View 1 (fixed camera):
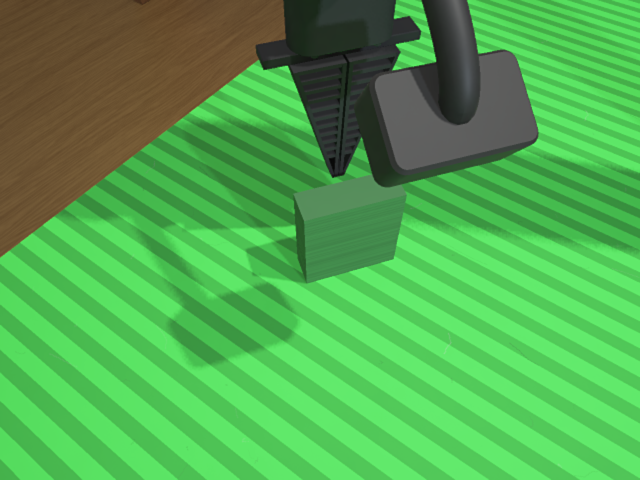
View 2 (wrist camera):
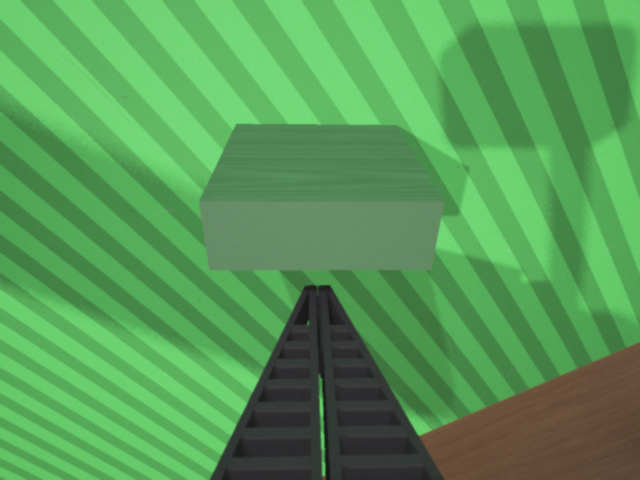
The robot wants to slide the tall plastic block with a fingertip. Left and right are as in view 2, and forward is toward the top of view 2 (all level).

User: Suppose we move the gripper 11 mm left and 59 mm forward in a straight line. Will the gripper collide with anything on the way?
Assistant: Yes
